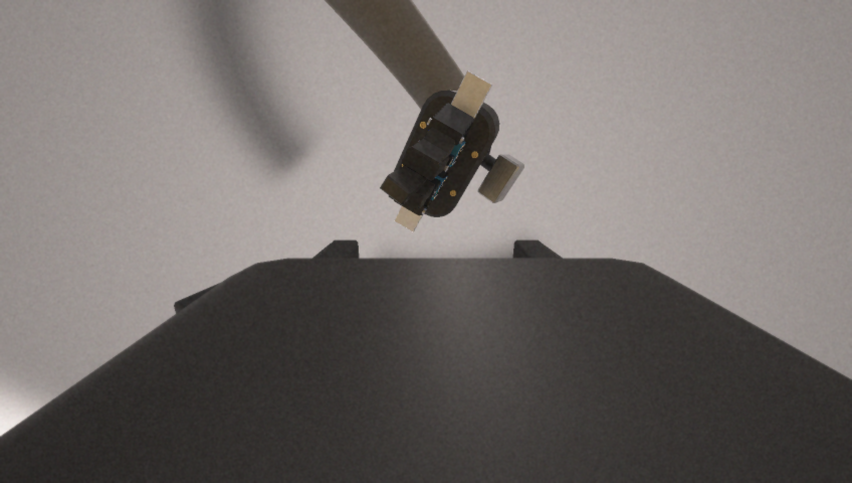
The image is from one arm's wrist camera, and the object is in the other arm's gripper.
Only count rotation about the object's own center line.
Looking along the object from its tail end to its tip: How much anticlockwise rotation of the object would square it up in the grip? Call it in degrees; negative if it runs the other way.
-8.3
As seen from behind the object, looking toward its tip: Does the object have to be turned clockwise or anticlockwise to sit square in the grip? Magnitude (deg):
Clockwise, 8.3 degrees
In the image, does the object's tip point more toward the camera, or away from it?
Toward
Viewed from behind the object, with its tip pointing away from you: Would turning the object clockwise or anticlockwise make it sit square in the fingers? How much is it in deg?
Clockwise, 8.3 degrees
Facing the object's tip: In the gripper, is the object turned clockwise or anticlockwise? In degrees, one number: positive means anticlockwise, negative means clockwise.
-8.3
